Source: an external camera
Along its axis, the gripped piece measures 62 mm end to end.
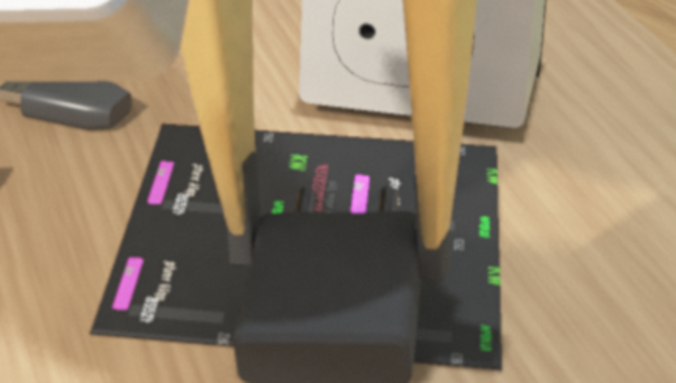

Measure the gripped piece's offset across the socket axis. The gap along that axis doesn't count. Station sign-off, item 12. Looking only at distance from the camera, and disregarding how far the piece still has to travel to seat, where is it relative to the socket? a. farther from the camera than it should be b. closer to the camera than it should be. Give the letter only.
a

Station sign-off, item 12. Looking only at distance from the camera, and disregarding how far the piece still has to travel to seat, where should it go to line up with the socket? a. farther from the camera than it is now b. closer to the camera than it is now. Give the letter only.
b

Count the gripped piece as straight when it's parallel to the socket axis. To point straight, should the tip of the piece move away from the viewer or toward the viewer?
away

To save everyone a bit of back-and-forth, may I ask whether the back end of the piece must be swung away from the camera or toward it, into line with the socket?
Toward

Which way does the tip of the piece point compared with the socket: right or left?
Left

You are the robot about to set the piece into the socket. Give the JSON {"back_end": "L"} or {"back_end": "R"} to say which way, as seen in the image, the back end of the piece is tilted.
{"back_end": "R"}

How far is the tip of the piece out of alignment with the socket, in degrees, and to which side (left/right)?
7 degrees, left

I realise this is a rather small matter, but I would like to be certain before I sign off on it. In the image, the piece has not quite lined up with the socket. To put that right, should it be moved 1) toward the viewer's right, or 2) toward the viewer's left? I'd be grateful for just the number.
2

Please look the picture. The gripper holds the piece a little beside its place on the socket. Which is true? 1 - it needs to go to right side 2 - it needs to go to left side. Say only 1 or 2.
2

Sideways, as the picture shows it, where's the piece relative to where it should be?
Too far right

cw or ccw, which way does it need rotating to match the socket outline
cw

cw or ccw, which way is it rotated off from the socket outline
ccw
